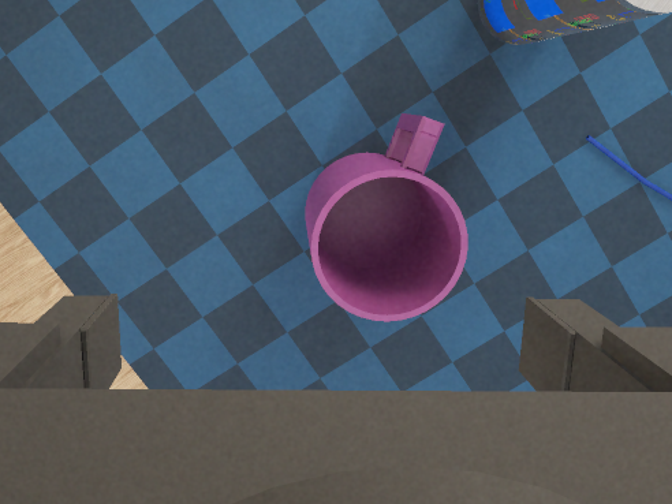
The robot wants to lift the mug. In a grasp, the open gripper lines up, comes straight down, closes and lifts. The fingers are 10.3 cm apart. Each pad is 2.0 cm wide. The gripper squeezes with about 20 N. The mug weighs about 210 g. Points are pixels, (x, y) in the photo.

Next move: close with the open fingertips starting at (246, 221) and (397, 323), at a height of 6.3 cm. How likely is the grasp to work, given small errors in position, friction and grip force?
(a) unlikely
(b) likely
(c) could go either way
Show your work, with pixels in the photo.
Way in: clear.
The fingers overlap it by 2.3 cm from their tips.
They only catch its edge, so the first finger pushes it aside.
Answer: a
